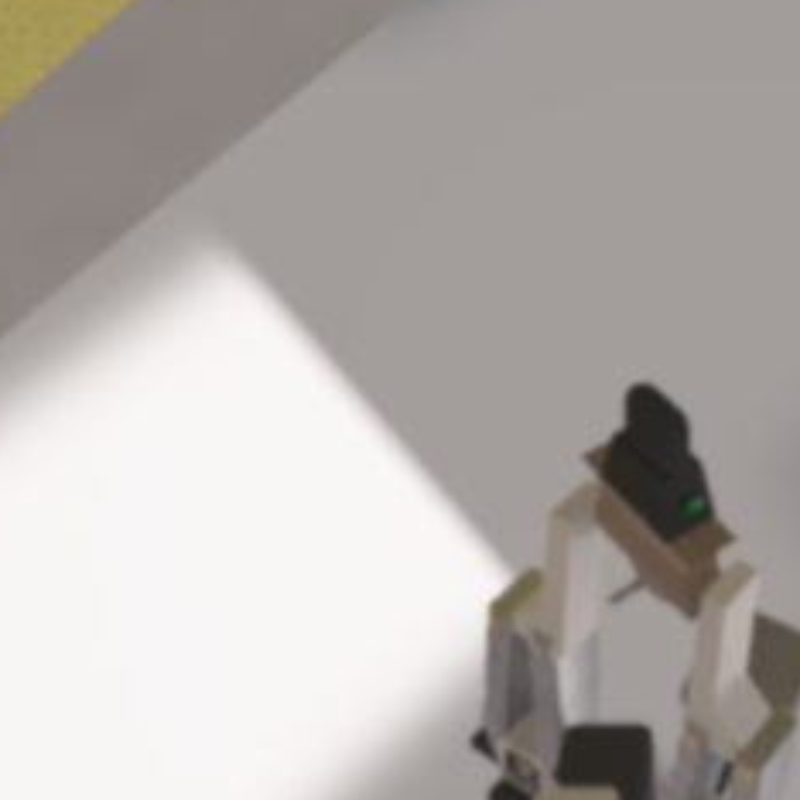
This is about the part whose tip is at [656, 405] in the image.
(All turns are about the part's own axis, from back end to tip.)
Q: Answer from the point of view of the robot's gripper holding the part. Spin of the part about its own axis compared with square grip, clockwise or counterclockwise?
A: counterclockwise
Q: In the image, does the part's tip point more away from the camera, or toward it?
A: toward
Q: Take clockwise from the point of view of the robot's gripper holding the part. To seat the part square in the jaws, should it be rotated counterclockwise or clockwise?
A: clockwise
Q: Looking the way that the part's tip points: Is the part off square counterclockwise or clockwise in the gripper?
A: counterclockwise
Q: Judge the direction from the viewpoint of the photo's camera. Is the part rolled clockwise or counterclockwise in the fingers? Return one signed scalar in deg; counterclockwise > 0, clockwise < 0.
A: -18
